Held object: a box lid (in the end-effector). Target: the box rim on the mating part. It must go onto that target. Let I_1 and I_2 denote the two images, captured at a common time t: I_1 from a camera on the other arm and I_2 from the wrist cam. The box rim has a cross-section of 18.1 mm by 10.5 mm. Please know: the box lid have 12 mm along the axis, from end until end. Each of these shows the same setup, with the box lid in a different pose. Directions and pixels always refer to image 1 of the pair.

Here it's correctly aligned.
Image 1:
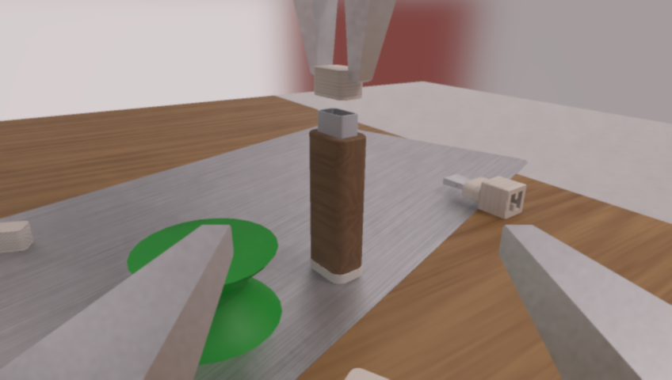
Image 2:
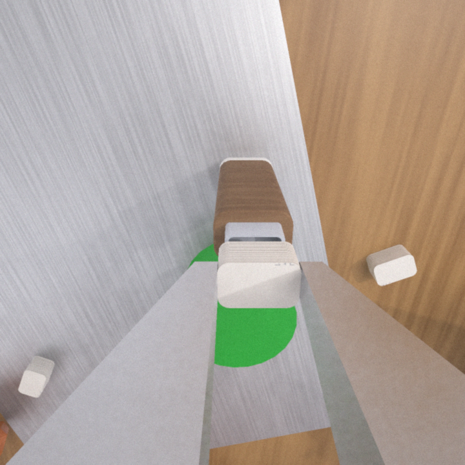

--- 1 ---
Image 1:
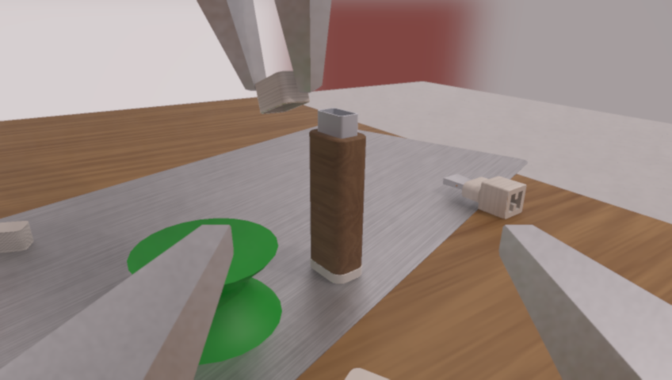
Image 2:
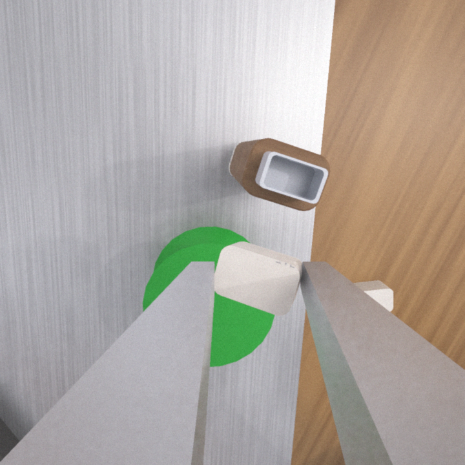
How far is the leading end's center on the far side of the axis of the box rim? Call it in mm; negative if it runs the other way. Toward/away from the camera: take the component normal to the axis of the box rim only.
-16
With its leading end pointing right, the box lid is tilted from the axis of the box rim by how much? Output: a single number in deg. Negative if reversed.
10
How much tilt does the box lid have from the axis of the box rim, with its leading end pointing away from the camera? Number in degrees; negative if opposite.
-19
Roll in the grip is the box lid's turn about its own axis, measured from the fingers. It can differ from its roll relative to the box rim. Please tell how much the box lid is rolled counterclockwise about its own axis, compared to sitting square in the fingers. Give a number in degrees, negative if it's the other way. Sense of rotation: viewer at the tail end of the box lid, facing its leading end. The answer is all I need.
-16
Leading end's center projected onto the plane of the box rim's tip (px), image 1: (285, 119)
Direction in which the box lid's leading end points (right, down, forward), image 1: [0.18, 0.98, 0.05]

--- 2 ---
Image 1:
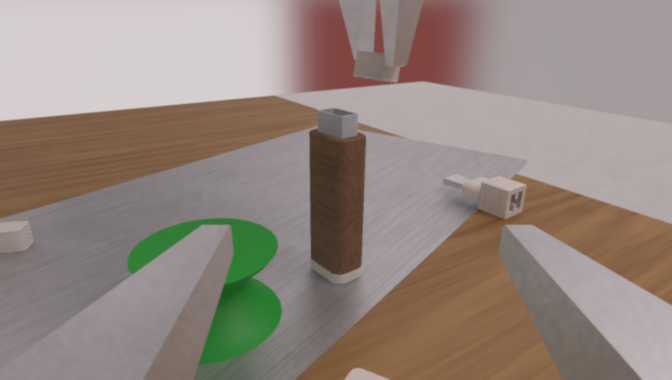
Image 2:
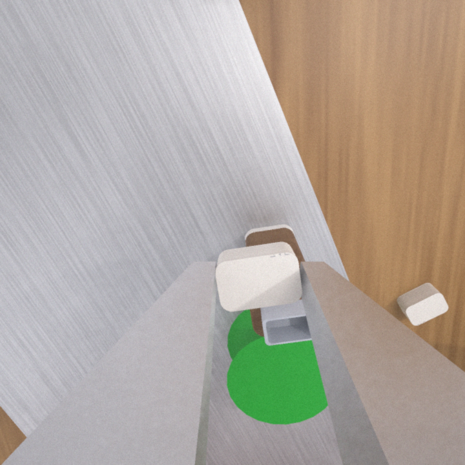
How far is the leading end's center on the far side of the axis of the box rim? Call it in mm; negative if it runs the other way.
26
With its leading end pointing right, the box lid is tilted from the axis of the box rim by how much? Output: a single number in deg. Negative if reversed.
-7
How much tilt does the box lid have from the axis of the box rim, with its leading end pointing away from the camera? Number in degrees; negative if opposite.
-5
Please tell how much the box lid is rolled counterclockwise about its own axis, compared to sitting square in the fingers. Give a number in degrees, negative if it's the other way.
9
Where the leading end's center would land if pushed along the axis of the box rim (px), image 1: (374, 102)
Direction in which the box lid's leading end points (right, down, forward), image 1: [-0.13, 0.95, 0.28]

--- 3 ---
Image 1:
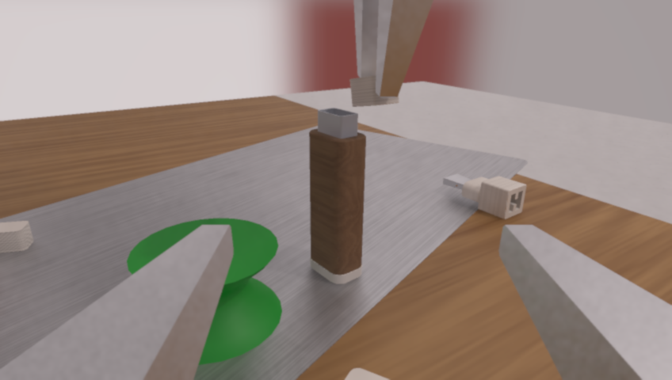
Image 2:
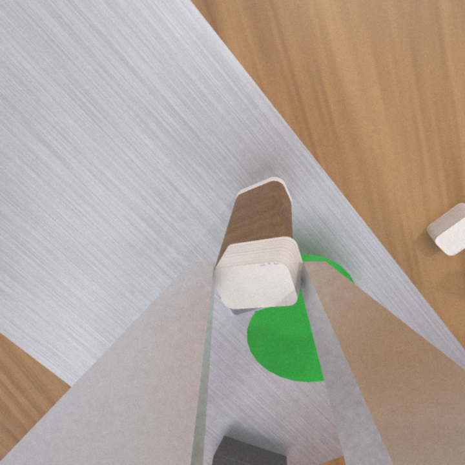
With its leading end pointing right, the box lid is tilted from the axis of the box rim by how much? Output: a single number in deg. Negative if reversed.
7
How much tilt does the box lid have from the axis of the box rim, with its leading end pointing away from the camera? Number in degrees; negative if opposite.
-9
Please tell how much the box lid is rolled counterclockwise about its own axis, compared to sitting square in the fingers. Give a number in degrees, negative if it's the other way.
20
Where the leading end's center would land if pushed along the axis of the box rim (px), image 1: (374, 112)
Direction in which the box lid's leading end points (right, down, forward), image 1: [0.10, 0.97, 0.21]

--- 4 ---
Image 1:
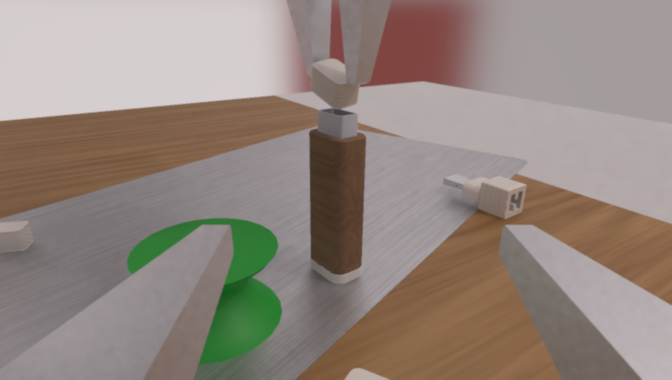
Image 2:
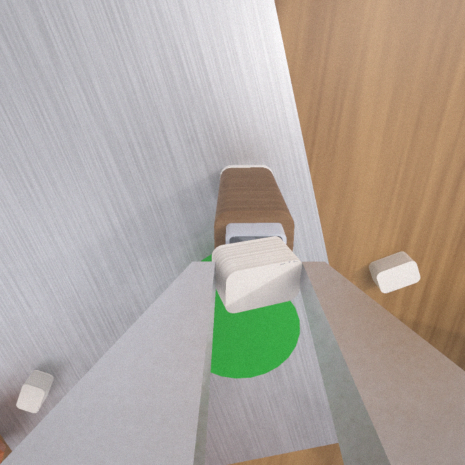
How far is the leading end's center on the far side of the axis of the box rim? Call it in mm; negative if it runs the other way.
2
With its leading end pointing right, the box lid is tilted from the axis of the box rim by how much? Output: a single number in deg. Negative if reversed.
-5
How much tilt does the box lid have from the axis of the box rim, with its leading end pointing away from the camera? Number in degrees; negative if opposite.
21
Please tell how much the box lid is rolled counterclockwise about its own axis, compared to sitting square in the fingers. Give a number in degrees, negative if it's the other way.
-2
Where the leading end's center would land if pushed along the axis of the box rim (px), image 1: (333, 110)
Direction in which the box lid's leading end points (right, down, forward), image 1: [-0.09, 0.73, 0.67]

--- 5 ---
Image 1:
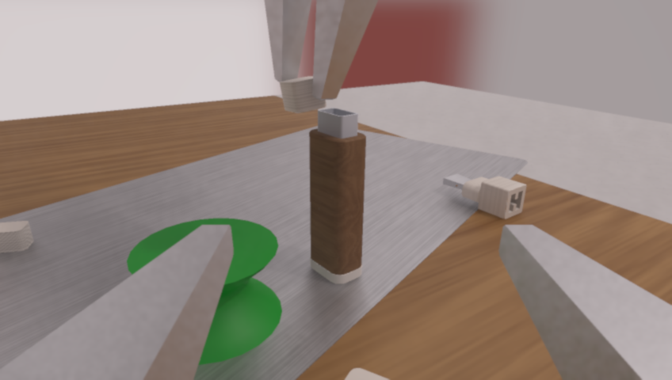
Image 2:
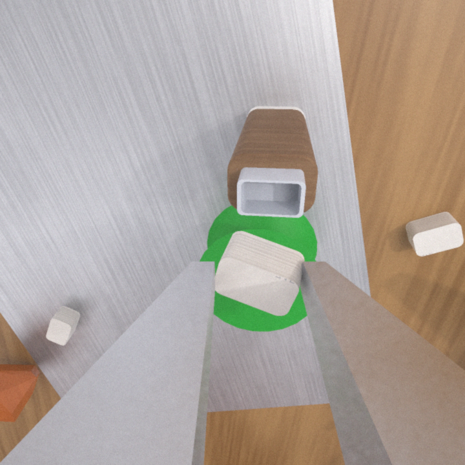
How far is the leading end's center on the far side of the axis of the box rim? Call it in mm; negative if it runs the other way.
-9
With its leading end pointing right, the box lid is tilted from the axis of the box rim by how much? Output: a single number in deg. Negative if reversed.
10
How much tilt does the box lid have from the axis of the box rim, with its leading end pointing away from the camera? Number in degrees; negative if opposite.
-4
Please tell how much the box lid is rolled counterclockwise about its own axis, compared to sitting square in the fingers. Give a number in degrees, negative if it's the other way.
-14
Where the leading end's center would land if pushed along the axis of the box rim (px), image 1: (305, 116)
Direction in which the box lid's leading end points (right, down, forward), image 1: [0.16, 0.94, 0.31]
